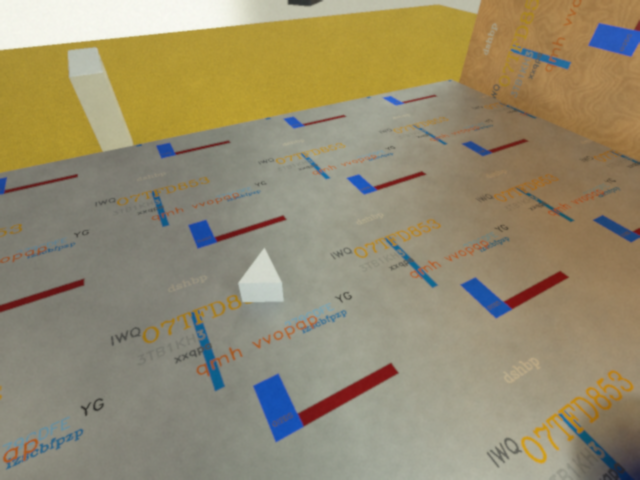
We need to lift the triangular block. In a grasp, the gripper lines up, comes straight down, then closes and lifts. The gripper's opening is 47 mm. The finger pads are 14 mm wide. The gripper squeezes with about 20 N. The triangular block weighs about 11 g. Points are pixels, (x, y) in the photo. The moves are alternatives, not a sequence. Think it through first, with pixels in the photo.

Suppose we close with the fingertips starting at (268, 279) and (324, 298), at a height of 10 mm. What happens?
Way in: a finger hits the triangular block at (261, 274).
Answer: A finger hits the triangular block on the way in.

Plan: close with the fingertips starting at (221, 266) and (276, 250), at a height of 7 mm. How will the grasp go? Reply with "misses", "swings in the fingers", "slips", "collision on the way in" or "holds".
Way in: clear.
Between the pads: nothing. They close 2 mm to the side of it.
Answer: misses
